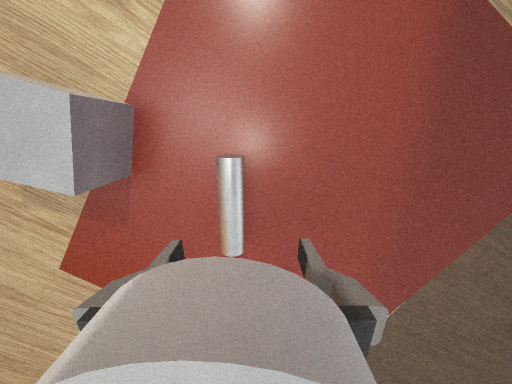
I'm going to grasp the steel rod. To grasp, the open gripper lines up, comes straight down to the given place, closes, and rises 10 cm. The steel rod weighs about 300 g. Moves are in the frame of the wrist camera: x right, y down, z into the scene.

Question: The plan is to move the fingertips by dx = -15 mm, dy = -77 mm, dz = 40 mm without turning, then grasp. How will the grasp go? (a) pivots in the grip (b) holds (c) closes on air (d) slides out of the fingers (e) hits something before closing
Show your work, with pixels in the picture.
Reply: Open fingertips: (184, 136) and (268, 135)
Their height above the table: 12 mm
Way in: clear.
Between the pads: nothing. They close 9 mm to the side of it.
Answer: c

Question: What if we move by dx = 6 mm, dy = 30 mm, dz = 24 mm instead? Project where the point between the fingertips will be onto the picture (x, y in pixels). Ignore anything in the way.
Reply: (252, 281)

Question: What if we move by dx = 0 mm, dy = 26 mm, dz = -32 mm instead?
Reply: (234, 336)
